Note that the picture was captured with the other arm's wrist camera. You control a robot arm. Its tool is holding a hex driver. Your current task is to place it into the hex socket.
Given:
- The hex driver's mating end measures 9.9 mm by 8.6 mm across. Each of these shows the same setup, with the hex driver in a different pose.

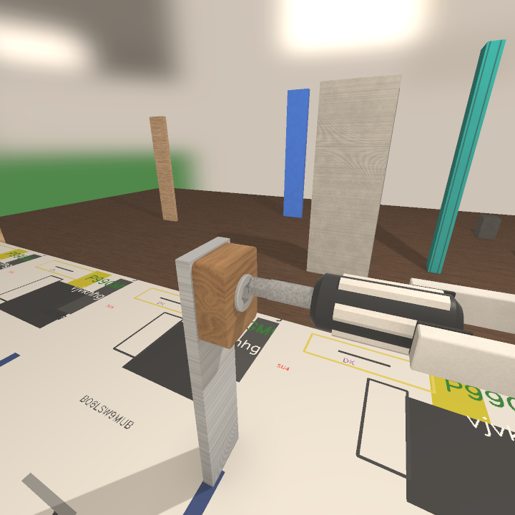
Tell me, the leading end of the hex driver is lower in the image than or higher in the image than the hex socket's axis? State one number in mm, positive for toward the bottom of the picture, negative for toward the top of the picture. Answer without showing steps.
-4
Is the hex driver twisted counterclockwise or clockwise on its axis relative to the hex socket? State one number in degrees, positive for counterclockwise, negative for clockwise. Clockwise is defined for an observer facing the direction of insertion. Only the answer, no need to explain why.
-22.6
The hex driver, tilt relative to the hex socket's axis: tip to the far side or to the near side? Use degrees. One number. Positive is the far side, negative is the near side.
0.0
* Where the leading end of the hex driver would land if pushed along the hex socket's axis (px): (251, 285)

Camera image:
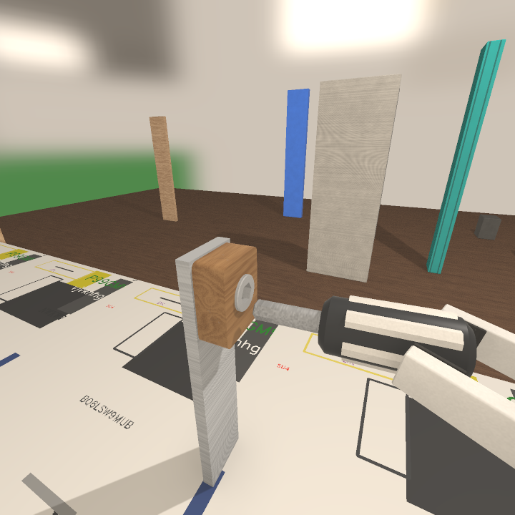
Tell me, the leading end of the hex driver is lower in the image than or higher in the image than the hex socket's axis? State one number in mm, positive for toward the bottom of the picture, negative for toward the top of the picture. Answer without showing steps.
6
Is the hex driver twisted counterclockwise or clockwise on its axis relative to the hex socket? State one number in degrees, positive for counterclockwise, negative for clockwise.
0.8
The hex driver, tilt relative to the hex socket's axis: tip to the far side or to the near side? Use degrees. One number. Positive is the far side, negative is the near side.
-0.2
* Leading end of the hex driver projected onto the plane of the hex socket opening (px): (246, 306)

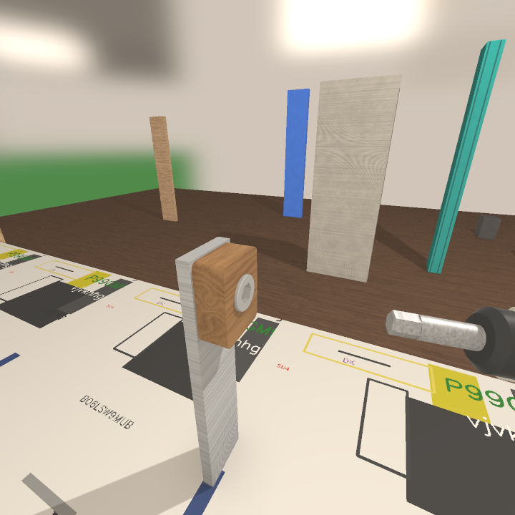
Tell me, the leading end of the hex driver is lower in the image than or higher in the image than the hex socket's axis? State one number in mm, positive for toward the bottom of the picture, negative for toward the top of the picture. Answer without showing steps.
-2
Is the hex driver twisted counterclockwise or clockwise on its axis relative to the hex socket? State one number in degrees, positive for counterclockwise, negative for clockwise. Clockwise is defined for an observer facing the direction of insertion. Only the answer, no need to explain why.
6.9
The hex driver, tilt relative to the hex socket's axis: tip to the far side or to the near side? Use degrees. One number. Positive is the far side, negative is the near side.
-14.3
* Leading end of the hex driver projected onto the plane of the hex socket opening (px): (247, 290)

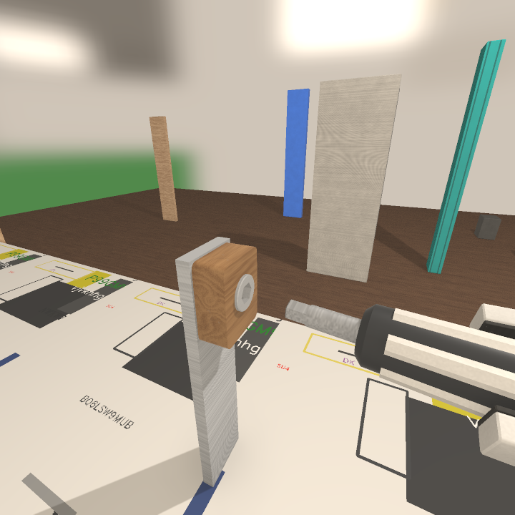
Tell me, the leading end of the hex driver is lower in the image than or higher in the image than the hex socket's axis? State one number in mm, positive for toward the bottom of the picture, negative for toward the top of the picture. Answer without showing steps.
3
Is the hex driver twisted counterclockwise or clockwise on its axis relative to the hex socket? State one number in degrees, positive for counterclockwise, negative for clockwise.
22.8
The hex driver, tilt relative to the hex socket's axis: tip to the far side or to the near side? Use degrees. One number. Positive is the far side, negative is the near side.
7.0
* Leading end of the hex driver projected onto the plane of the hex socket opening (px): (246, 298)

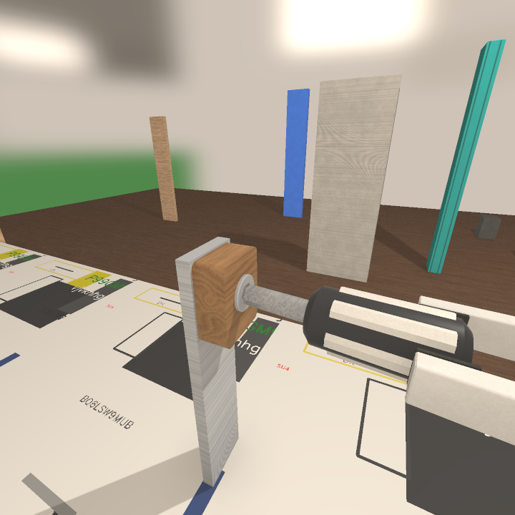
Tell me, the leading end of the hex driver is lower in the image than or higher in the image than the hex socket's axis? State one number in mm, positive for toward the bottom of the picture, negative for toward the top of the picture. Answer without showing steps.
0
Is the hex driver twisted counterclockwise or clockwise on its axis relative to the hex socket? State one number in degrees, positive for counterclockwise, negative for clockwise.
-0.5
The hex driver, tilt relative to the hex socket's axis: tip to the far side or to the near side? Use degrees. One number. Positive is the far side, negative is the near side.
5.4
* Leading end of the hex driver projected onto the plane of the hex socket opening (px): (245, 293)

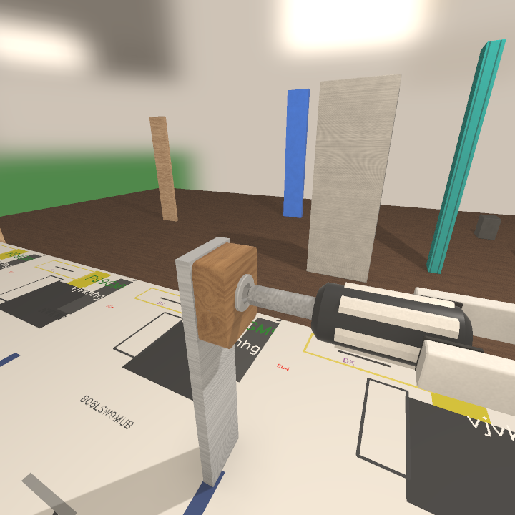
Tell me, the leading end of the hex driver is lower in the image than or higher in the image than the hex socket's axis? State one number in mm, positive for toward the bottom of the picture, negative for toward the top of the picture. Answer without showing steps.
0
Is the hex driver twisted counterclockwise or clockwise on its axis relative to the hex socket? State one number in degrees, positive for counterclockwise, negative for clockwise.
0.0
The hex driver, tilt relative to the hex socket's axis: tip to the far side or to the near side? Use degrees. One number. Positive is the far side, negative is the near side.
0.0
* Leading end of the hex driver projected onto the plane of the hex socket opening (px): (246, 293)

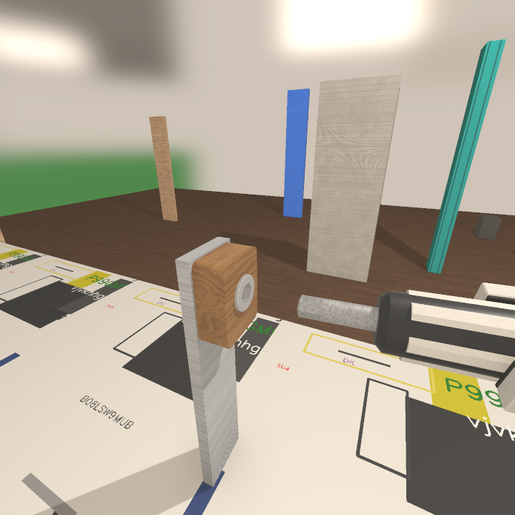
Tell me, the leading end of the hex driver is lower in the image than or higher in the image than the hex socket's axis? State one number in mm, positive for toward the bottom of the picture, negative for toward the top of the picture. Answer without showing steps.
0
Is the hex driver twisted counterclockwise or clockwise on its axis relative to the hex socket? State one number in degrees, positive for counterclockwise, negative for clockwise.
-5.6
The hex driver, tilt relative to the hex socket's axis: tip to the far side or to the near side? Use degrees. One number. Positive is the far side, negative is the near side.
-2.7
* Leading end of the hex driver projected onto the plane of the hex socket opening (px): (246, 293)

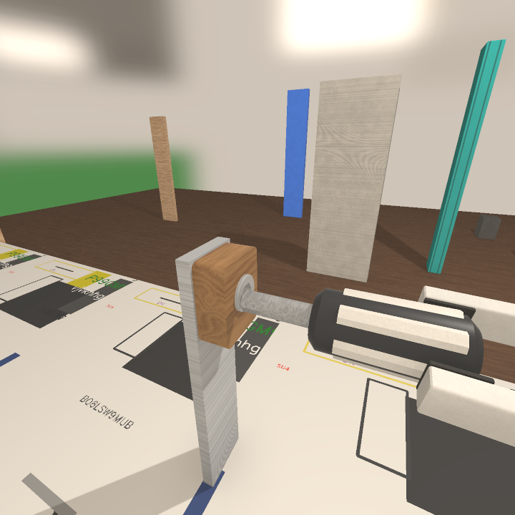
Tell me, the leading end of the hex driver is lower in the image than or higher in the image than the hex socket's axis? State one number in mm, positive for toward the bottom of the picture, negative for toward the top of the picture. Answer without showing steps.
3
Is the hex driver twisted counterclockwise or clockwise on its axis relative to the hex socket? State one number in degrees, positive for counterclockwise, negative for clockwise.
3.1
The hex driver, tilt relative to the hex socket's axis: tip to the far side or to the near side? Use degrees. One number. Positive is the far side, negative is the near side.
0.0
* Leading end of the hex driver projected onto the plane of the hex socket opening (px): (238, 298)
